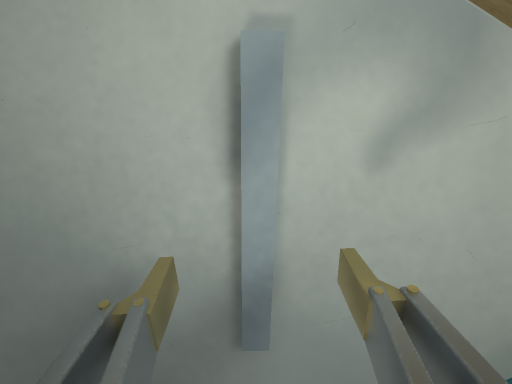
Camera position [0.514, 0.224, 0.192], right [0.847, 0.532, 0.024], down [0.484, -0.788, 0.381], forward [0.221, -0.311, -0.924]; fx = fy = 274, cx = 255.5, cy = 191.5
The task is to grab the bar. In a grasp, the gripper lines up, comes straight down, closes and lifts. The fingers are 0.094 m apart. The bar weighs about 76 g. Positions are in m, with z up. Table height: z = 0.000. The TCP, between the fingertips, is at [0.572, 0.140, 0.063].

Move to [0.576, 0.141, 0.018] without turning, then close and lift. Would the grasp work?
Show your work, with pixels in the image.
Open fingertips: [197, 234] and [326, 228]
Their height above the table: 0.018 m
Way in: clear.
Between the pads: nothing. They close 0.005 m short of it.
Answer: No

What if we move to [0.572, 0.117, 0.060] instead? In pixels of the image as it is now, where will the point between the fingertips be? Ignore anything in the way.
[238, 293]

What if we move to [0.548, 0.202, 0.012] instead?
[275, 139]

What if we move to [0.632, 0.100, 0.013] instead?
[291, 294]

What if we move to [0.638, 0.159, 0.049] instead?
[357, 277]
